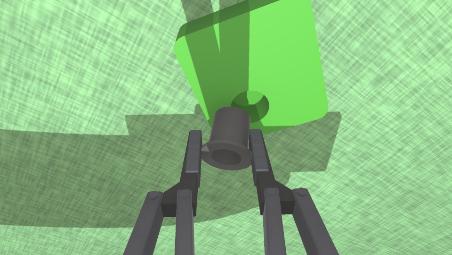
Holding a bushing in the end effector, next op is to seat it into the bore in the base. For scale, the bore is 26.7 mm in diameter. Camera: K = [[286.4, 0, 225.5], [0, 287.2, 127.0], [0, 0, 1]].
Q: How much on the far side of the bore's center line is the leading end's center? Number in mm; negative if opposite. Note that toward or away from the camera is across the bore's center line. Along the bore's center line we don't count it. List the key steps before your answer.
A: Leading end at [232, 118], bore at [249, 107]
Gap along the axis ≈ 5.6 mm
Pushed straight in, it lands at [232, 113]
Its miss has a component of 3.8 px farther from the camera
Scale that way ≈ 1.2 px/mm
Offset = 3.8 / 1.2 = 3.2 mm
Final answer: 3.2

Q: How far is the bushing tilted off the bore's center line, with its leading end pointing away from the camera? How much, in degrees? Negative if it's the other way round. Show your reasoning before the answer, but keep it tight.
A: Leading end at [232, 118]
30 mm back along its center line: [226, 156]
If it were straight, that would be at [234, 147]
The difference has a component of 10.1 px farther from the camera
At about 1.22 px/mm, that's 10.1 / 1.22 = 8.3 mm
Its rear end leans asin(8.3 / 30) = 16° that way, so its leading end points closer to the camera
Final answer: -16

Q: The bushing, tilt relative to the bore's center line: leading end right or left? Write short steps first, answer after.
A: Leading end at [232, 118]
30 mm back along its center line: [226, 156]
If it were straight, that would be at [234, 147]
The difference has a component of 9.9 px left
At about 1.64 px/mm, that's 9.9 / 1.64 = 6.0 mm
Its rear end leans asin(6.0 / 30) = 12° that way, so its leading end points right
Final answer: Right

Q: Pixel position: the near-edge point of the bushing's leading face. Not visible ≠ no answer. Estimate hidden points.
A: [229, 106]

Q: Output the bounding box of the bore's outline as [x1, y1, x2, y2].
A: [230, 90, 269, 123]

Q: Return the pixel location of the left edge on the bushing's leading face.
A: [214, 117]

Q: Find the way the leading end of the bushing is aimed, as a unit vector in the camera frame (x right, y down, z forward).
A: [0.14, -0.81, 0.57]
